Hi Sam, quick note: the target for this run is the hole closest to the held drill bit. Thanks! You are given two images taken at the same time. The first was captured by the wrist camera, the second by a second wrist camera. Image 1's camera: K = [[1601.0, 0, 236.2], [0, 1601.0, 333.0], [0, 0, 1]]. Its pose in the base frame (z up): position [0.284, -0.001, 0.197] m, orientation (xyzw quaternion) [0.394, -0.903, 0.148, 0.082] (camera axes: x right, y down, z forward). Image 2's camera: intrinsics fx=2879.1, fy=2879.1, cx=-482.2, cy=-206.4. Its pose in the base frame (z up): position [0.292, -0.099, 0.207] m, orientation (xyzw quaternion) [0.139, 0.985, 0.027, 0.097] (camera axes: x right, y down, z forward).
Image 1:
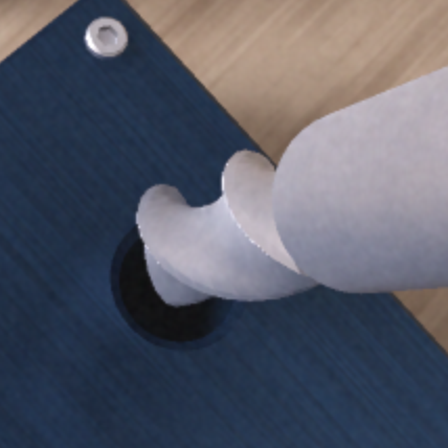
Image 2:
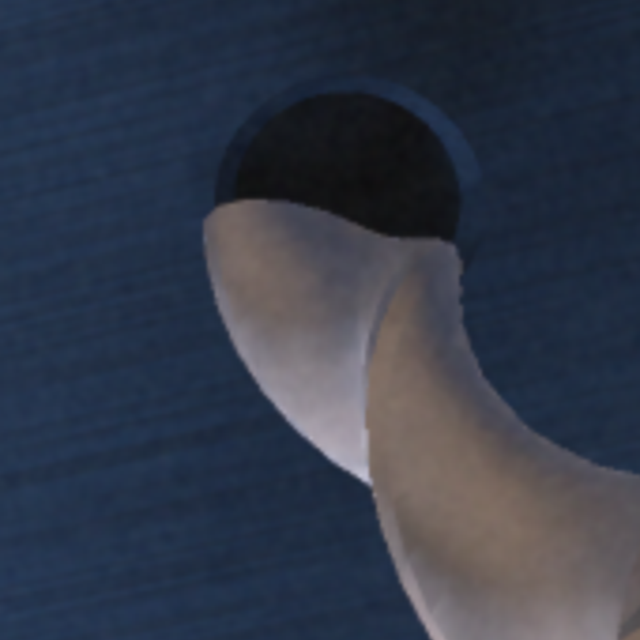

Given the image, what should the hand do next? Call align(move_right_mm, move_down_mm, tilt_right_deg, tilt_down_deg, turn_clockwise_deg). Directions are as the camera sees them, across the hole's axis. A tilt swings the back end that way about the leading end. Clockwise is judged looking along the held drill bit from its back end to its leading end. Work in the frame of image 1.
align(2.7, 1.8, -1, -12, 0)
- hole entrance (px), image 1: (180, 280)
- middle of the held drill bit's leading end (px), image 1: (170, 245)
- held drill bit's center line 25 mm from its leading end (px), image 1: (235, 230)
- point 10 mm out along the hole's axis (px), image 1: (203, 257)
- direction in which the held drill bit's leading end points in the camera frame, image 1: [-0.27, 0.00, 0.96]
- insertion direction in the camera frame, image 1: [-0.26, 0.20, 0.94]
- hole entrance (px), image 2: (348, 204)
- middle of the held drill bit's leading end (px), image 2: (307, 257)
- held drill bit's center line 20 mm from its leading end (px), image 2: (416, 389)
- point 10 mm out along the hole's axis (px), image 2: (366, 244)
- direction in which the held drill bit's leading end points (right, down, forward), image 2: [0.00, -0.17, 0.99]
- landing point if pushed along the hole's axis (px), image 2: (297, 227)
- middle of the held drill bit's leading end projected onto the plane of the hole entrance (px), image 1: (155, 262)
